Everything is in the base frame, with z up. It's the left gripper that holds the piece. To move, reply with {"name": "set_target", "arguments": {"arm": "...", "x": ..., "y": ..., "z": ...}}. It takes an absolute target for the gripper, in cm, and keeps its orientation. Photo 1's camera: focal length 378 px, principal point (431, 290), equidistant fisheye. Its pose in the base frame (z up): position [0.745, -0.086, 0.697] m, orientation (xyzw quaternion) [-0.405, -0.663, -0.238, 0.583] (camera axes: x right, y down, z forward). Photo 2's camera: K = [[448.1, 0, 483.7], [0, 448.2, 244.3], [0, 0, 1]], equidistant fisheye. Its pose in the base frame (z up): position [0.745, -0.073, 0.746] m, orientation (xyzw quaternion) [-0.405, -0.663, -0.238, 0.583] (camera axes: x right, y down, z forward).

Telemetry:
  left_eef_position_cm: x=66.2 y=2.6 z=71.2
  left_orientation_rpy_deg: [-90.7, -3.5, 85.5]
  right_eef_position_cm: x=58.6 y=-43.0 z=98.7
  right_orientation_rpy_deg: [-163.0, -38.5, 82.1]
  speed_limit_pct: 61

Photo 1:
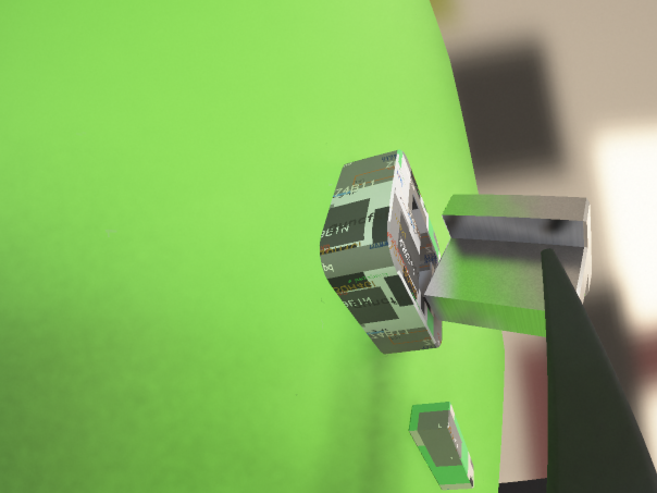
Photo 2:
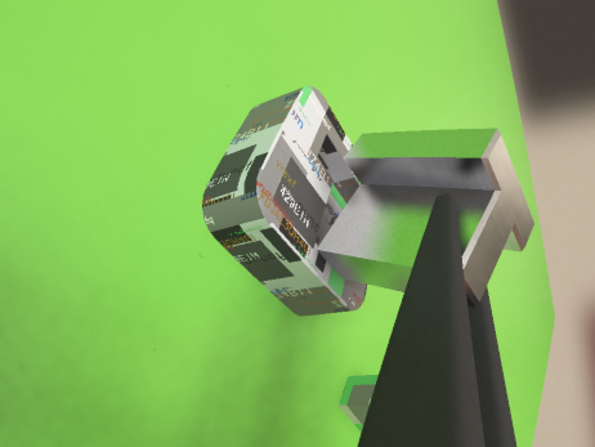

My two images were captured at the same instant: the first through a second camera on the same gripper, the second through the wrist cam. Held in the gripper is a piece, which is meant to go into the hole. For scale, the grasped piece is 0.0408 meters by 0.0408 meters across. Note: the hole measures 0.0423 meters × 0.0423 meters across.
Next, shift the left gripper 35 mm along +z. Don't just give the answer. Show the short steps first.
Now at x=66.2 y=2.6 z=71.2
Move by x=0.0 y=0.0 z=3.5
x: 66.2 + 0.0 = 66.2
y: 2.6 + 0.0 = 2.6
z: 71.2 + 3.5 = 74.7
=> {"name": "set_target", "arguments": {"arm": "left", "x": 66.2, "y": 2.6, "z": 74.7}}
